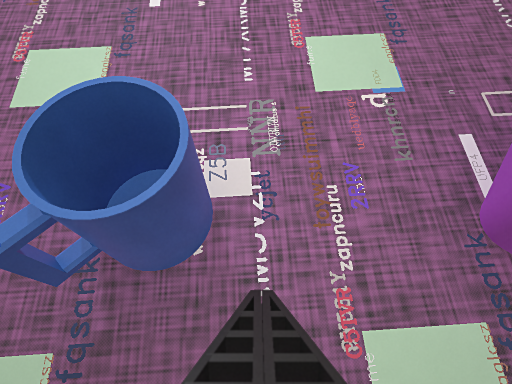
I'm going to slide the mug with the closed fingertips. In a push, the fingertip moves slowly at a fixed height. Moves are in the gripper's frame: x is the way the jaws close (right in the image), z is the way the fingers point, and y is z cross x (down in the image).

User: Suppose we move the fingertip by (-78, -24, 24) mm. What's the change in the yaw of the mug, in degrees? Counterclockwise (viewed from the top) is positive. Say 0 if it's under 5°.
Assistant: -26

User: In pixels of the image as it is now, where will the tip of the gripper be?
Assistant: (89, 224)

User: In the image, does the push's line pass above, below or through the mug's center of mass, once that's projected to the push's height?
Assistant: Below it

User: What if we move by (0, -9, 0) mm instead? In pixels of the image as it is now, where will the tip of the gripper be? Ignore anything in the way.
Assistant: (261, 281)

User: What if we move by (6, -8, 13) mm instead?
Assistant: (275, 266)

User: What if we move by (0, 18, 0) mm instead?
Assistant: (261, 336)
